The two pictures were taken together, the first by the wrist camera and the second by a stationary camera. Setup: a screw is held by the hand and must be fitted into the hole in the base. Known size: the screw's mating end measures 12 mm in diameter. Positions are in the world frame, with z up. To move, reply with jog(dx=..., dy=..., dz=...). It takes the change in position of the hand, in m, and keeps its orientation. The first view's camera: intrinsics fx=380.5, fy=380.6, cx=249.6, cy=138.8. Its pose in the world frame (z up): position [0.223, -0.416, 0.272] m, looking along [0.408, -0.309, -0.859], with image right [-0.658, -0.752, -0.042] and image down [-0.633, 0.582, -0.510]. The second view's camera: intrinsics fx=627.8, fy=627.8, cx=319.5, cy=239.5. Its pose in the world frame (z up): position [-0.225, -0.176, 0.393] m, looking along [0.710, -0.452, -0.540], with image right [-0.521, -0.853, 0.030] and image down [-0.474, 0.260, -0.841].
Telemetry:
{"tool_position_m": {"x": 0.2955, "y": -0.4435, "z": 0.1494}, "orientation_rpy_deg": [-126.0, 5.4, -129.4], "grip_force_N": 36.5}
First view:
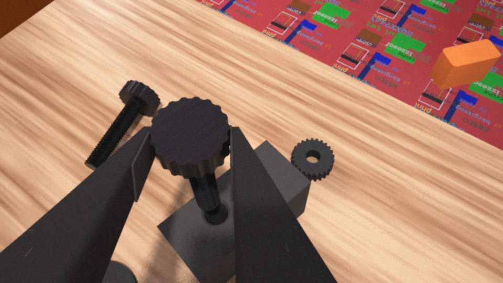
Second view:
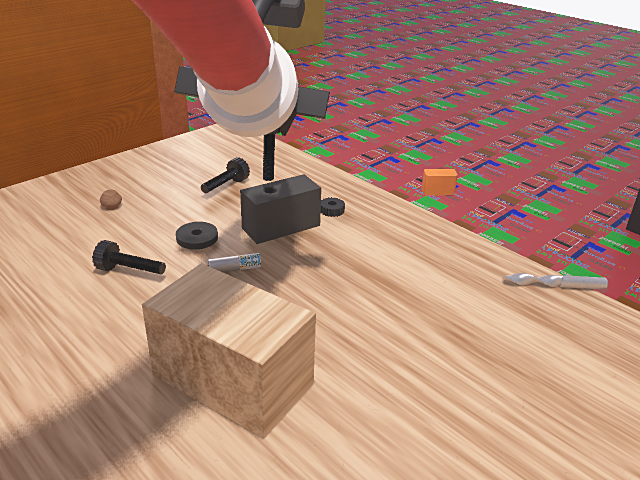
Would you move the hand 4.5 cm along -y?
jog(dx=0.0000, dy=-0.0450, dz=0.0000)
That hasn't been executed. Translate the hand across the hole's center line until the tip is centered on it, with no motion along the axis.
jog(dx=-0.0037, dy=-0.0003, dz=0.0000)
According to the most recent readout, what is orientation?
[-126.0, 5.4, -129.4]
